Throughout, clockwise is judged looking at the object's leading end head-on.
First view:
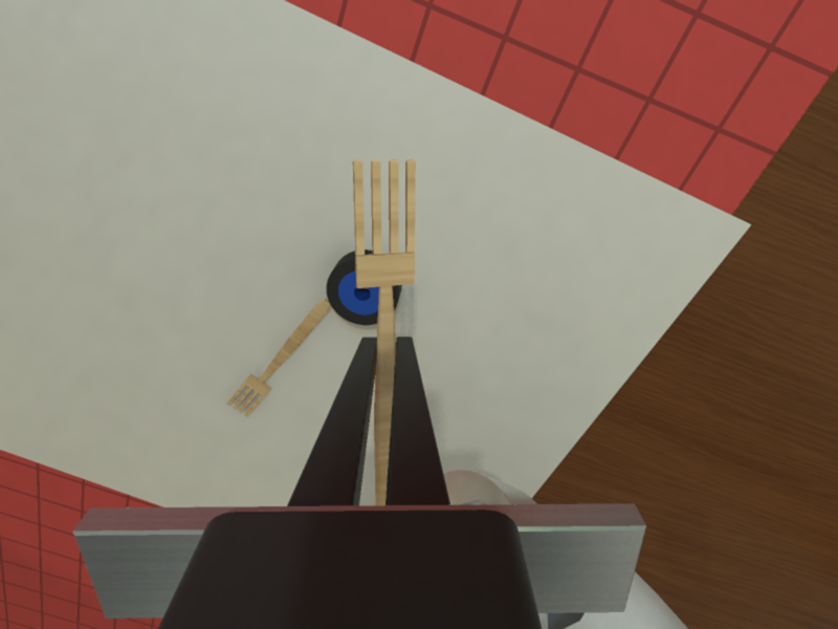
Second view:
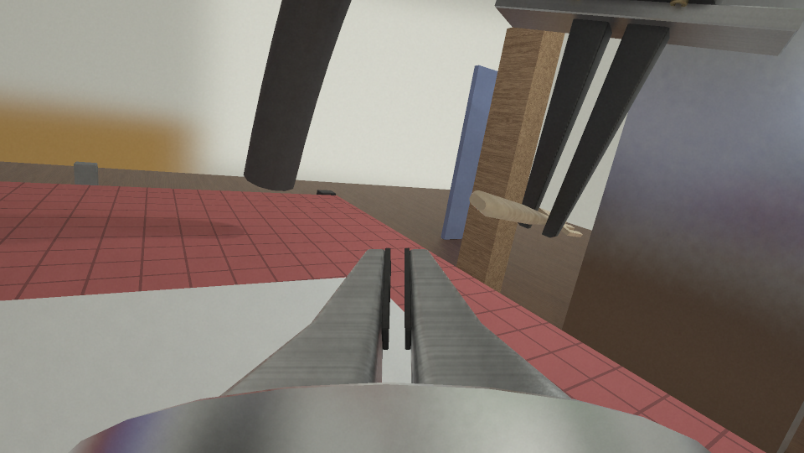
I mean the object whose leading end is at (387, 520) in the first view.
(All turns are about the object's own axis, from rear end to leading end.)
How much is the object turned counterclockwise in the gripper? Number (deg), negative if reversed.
-18
